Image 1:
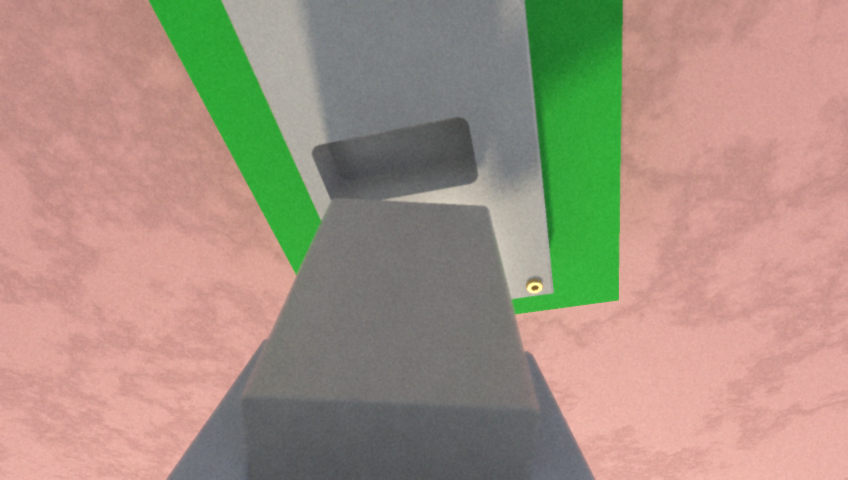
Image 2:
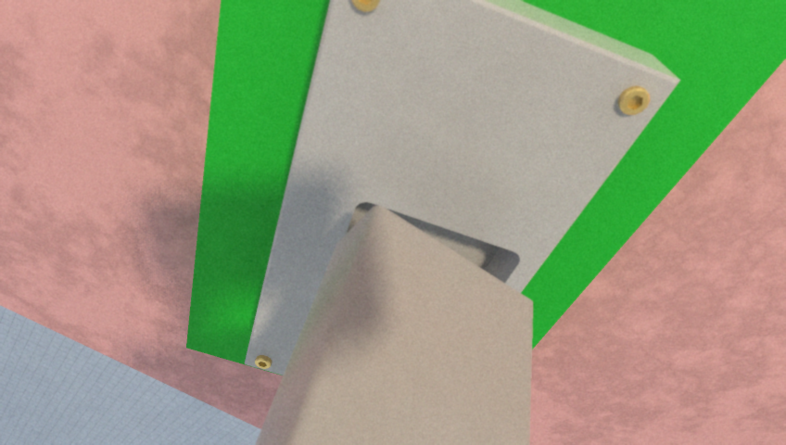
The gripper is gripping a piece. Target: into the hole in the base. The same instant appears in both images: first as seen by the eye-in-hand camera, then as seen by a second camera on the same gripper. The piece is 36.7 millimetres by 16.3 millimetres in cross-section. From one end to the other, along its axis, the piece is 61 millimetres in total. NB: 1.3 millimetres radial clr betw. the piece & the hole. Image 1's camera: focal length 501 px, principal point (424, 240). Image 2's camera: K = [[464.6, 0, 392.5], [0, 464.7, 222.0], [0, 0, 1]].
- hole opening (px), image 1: (395, 165)
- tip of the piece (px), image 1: (408, 233)
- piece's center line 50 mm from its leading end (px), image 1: (394, 385)
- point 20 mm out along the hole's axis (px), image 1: (389, 212)
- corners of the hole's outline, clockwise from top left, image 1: (308, 147), (466, 114), (479, 182), (334, 208)
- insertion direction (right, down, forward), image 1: [0.03, -0.63, 0.77]
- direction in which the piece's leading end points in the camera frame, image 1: [0.01, -0.46, 0.89]
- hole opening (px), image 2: (427, 257)
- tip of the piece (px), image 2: (434, 274)
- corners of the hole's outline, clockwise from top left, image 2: (358, 198), (524, 255), (487, 308), (336, 259)
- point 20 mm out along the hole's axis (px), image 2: (423, 324)
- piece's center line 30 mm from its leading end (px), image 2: (402, 432)
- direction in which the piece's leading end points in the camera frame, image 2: [0.22, -0.71, 0.67]
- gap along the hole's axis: 15.8 mm
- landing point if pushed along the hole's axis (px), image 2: (437, 224)
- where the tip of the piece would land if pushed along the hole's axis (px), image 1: (411, 195)
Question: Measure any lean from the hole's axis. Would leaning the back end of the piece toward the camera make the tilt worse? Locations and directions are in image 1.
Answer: Yes
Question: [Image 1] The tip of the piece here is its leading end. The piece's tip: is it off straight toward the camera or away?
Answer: Away, by 11.9°.
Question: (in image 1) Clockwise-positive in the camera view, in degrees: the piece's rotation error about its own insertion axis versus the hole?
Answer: 15.8°
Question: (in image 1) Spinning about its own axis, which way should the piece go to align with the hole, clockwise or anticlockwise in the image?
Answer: It should go anticlockwise.
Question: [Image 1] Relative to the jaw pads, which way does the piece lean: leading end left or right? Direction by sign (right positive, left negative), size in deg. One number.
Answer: -0.4
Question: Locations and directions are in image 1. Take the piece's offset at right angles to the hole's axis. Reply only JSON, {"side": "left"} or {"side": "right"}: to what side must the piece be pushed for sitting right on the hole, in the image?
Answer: {"side": "left"}
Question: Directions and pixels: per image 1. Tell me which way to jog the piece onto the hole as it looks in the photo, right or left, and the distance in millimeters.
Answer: Left, 4.8 millimeters
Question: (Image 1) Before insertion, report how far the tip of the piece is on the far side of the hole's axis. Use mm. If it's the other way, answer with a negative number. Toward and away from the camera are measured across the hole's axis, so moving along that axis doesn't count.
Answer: +8.6
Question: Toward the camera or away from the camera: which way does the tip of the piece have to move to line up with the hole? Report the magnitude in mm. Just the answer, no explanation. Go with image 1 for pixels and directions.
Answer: toward, 8.6 mm
